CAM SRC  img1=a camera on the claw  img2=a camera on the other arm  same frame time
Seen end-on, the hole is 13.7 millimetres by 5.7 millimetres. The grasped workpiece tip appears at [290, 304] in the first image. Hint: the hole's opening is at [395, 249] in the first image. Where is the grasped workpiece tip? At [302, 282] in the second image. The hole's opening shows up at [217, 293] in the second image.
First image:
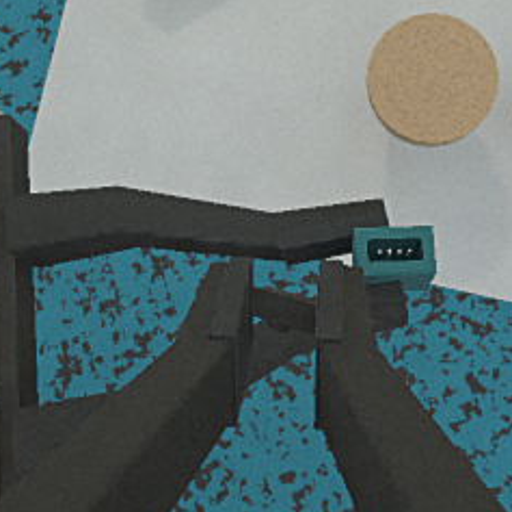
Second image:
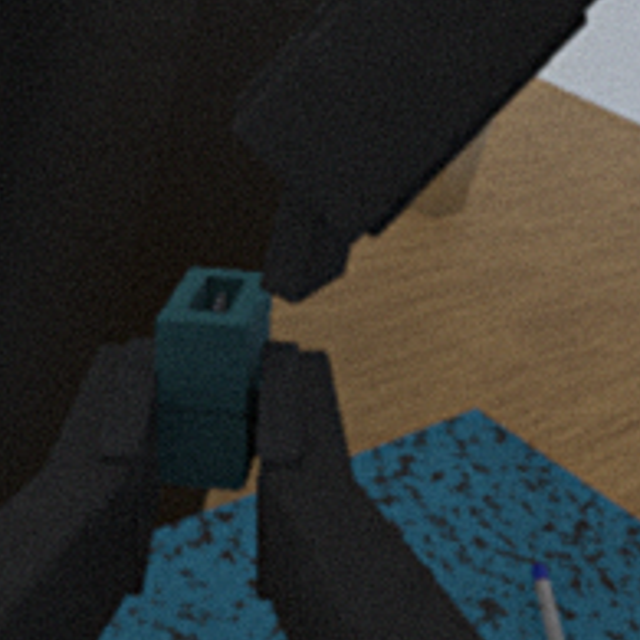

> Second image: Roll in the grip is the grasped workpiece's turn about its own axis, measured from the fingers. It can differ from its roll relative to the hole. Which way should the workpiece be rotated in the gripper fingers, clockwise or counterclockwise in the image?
Counterclockwise
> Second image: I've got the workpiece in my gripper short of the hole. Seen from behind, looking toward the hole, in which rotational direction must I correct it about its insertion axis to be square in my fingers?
Counter-clockwise
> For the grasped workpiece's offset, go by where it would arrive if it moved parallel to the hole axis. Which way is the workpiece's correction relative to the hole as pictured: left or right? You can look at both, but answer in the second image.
Left
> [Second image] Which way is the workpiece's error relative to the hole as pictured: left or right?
Right
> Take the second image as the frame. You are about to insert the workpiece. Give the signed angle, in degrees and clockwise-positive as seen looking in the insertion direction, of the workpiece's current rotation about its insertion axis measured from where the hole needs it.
+18°
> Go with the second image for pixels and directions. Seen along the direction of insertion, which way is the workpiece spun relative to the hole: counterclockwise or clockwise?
It's spun clockwise.
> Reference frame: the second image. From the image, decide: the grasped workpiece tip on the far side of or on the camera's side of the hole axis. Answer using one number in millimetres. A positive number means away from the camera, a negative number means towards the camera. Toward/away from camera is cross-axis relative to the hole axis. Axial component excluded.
-28
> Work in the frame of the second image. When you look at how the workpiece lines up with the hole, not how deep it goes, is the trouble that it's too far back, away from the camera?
No
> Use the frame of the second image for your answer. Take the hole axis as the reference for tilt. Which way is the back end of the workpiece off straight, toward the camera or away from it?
Toward the camera, by 4°.
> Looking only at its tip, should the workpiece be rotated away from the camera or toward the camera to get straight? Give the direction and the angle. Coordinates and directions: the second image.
Toward the camera, 4°
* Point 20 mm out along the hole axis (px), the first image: [401, 228]
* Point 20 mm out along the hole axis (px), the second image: [219, 149]
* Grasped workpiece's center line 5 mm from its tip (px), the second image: [313, 241]
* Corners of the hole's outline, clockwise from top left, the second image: [206, 275], [247, 278], [228, 313], [185, 310]
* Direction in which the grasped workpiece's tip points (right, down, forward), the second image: [-0.22, 0.94, 0.27]
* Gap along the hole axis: 12 mm
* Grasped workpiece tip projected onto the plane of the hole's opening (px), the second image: [299, 382]
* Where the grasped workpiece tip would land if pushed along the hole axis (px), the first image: [292, 312]
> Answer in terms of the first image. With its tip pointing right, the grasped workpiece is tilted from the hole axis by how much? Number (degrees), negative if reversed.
1
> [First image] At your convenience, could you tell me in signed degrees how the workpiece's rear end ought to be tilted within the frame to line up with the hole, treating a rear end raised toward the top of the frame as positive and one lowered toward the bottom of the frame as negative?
+12°
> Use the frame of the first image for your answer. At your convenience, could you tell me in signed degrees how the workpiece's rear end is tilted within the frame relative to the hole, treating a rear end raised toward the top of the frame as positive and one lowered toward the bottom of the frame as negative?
-12°
